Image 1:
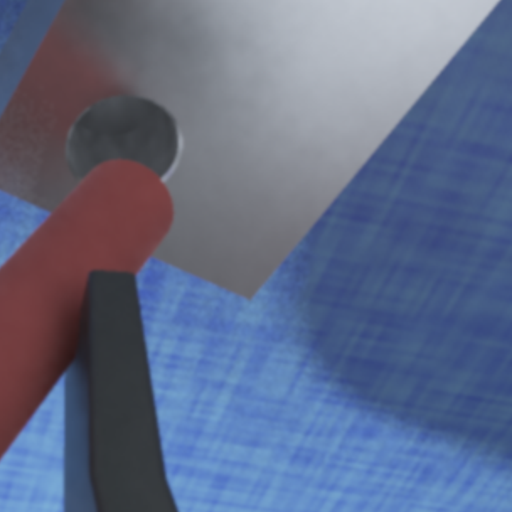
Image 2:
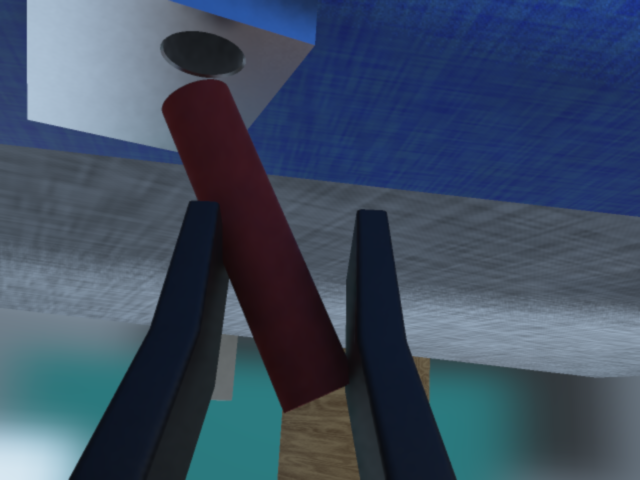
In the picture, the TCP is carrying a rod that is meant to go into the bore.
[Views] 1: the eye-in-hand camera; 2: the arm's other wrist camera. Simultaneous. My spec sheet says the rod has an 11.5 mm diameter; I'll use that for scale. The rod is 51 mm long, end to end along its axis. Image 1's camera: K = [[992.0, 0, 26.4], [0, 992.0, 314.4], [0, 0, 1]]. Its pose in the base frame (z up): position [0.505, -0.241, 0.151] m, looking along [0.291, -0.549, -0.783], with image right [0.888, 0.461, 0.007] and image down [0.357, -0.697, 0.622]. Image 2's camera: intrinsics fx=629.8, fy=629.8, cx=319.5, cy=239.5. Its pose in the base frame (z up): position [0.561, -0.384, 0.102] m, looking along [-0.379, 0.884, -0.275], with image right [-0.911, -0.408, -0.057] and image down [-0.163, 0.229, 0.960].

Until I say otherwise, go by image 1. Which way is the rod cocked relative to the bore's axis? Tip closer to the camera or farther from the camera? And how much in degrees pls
Farther, 9°
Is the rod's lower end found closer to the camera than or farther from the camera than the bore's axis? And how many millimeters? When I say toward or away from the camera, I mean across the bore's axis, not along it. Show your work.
Image 1: tip at (126, 205), bore at (123, 148)
Image 2: tip at (195, 100), bore at (203, 56)
Let g be the gap along the axis, d the offset away from image 1's camera, and s the offset to the right in image 1
s ≈ -0.7 mm
In image 1 it looks 6.5 mm out along the axis: 0.49 g + 0.87 d + 0.01 s = 6.5
In image 2 it looks 7.2 mm out along the axis: 0.86 g - 0.45 d + 0.25 s = 7.2
Solving: g = 9.6 mm, d = 2.0 mm
Answer: Farther, 2.0 mm
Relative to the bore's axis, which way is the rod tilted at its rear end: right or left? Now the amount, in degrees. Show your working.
Tip at (126, 205)
30 mm back along its center line: (9, 345)
If it were straight, that would be at (154, 378)
The difference has a component of 137.5 px left
At about 10.66 px/mm, that's 137.5 / 10.66 = 12.9 mm
Its rear end leans asin(12.9 / 30) = 25° that way, so its tip points right
Answer: Left, 25°
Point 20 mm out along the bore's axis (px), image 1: (139, 240)
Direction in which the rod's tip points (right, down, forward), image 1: [0.44, -0.52, 0.73]
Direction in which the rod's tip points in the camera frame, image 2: [-0.40, -0.89, 0.23]
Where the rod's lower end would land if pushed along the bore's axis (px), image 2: (202, 49)
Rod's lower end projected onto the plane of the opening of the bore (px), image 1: (120, 163)
